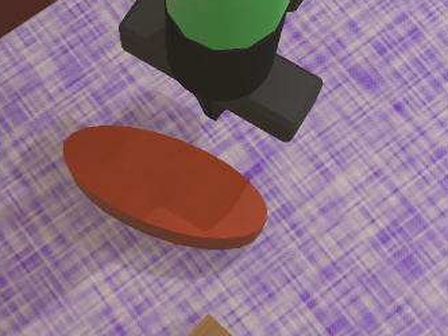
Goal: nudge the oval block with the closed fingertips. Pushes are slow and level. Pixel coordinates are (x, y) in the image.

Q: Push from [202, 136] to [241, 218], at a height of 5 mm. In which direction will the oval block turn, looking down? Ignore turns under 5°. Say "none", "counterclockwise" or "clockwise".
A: clockwise

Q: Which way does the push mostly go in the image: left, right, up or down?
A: down
